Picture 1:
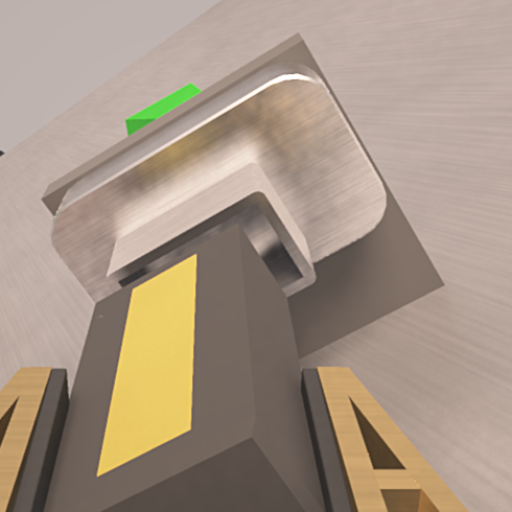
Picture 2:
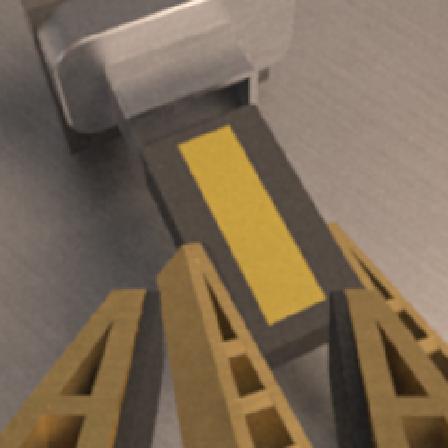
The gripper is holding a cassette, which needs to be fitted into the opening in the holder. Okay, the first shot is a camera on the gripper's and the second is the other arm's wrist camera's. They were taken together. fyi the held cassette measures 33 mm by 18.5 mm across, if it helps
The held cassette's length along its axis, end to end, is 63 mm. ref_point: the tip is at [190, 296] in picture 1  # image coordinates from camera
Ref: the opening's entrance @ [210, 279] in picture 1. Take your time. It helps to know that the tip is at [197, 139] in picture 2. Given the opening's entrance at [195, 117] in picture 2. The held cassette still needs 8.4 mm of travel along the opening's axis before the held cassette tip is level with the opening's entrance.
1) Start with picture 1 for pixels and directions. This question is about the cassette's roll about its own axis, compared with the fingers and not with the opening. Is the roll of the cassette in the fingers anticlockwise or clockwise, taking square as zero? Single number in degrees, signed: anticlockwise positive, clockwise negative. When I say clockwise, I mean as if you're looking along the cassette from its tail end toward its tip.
31.9
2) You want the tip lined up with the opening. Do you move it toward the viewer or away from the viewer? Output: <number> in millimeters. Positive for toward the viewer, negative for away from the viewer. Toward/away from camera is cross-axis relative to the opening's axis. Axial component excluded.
0
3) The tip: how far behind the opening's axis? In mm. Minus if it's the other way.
0
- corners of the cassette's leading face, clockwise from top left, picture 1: [107, 301], [235, 229], [275, 291], [149, 358]
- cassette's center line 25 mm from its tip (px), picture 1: [187, 365]
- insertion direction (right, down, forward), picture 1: [0.03, -0.35, 0.93]
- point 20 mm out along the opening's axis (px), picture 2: [225, 173]
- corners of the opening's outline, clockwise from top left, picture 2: [135, 119], [250, 76], [249, 115], [142, 157]
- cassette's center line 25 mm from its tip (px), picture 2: [236, 214]
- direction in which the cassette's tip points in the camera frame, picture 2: [-0.43, -0.75, 0.51]
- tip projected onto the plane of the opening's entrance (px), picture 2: [185, 116]
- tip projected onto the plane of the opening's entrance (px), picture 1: [191, 277]
